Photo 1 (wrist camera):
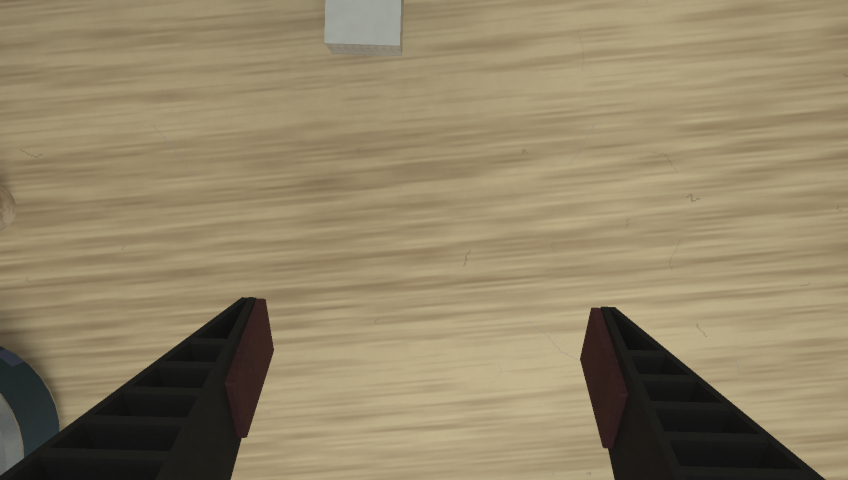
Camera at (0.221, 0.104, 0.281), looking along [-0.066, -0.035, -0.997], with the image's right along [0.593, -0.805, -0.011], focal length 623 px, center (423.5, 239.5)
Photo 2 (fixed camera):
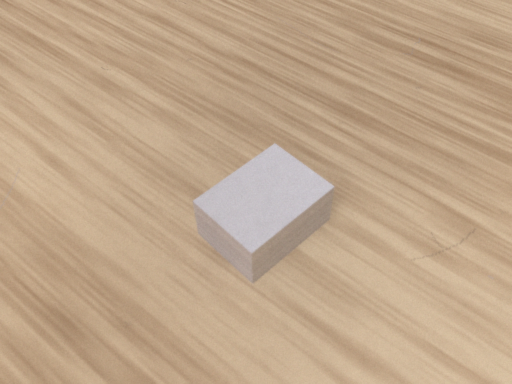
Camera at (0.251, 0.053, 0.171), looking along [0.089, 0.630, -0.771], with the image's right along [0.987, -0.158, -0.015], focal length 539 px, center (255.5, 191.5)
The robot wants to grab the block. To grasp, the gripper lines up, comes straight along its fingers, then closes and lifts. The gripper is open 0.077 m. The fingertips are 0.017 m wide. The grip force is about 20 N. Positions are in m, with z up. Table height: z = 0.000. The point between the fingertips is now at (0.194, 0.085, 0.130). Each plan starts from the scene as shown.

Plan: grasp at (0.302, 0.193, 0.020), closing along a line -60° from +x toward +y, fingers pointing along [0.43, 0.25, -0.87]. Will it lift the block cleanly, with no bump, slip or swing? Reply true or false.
false

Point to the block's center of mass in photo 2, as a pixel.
(264, 210)

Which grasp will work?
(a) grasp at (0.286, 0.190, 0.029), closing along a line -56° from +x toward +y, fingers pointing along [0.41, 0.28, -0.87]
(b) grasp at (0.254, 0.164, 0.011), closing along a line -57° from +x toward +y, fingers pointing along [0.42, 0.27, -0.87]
(b)

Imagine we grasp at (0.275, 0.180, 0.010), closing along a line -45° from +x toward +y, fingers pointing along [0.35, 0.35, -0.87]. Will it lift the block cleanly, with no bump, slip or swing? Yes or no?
Yes

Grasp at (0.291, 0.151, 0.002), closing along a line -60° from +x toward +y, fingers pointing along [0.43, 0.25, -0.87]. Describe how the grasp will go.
A finger hits the block on the way in.
